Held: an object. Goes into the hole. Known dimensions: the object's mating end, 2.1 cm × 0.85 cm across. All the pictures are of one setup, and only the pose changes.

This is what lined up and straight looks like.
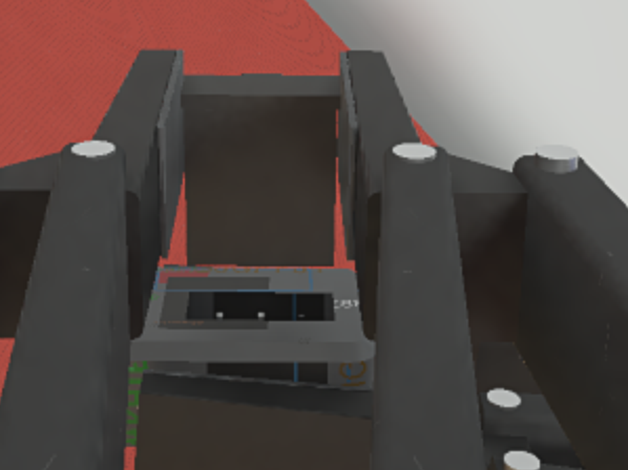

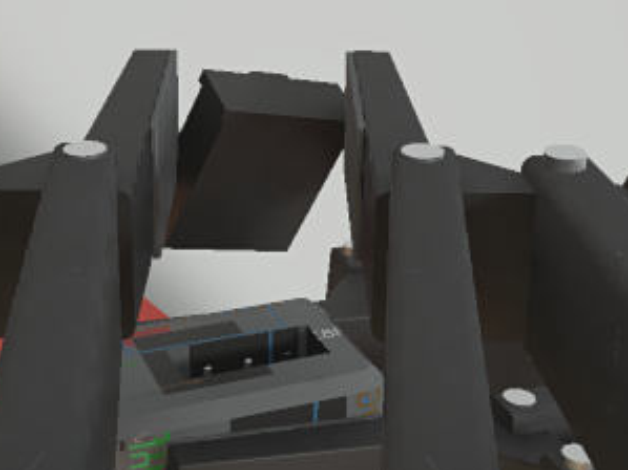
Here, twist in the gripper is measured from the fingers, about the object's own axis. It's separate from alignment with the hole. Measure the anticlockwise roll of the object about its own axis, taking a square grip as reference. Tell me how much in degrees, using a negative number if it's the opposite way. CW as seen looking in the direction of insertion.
+25

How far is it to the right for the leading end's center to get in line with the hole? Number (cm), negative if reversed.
+0.45

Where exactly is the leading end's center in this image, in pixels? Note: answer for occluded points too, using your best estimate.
[216, 231]

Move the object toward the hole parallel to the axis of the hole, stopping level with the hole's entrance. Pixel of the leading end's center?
[217, 306]

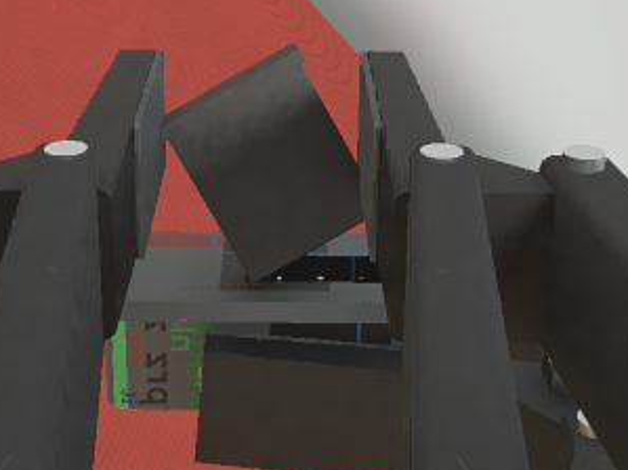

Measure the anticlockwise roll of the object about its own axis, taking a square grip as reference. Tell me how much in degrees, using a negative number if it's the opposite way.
+6

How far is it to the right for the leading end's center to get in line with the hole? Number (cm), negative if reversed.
+0.08

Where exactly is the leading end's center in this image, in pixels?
[315, 240]

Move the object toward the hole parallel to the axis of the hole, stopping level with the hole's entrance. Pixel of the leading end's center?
[314, 276]
